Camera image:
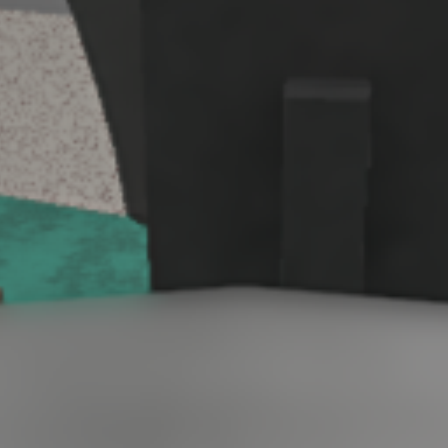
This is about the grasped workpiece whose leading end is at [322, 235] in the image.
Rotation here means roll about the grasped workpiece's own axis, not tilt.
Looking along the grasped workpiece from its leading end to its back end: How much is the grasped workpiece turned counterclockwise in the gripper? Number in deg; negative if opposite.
0
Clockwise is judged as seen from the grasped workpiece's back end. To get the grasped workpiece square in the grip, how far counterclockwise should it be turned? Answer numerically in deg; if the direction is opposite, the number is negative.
0
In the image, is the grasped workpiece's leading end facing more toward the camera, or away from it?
Toward
